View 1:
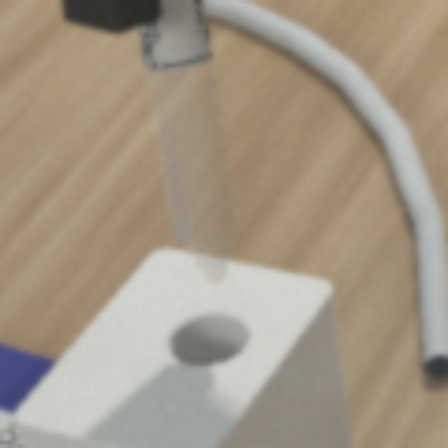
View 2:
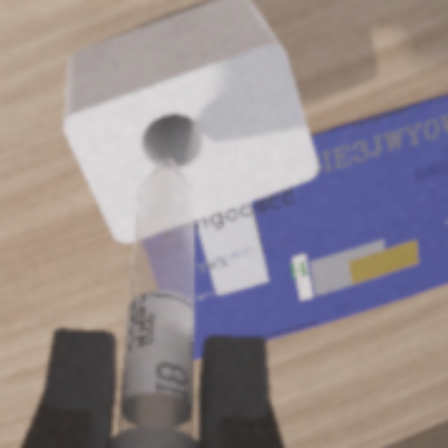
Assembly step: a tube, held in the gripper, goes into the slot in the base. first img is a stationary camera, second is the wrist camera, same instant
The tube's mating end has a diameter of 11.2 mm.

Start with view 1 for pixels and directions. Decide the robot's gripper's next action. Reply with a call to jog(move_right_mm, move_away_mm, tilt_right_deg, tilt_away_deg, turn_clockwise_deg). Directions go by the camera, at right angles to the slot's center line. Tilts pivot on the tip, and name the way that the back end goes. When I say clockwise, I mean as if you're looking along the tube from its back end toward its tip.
jog(-2.9, -0.3, 0, -12, 0)

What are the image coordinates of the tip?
[216, 280]

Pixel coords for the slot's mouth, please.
[208, 338]

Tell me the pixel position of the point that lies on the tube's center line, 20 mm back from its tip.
[197, 172]

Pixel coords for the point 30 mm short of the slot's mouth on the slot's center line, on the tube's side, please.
[184, 197]

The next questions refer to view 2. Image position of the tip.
[167, 163]

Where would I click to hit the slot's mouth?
[173, 142]

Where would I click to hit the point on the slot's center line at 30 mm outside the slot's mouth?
[189, 216]

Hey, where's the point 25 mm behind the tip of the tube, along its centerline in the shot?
[163, 248]

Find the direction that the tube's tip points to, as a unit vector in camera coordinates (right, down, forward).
[0.04, -0.55, 0.84]

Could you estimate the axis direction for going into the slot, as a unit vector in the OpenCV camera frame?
[-0.08, -0.40, 0.91]

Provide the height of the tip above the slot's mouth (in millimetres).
11.8

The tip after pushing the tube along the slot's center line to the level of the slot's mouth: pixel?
[162, 136]

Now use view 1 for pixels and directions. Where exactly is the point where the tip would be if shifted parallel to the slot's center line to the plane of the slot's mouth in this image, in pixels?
[225, 334]

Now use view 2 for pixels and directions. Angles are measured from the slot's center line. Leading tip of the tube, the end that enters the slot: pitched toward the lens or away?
Toward the lens

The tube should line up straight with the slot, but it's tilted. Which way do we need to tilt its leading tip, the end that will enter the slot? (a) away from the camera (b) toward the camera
a

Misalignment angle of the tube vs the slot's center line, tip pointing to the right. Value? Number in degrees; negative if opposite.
9

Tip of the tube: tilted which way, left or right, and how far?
9° to the right

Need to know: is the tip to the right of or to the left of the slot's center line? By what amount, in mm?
2.2 mm left

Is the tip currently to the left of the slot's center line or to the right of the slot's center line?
Left
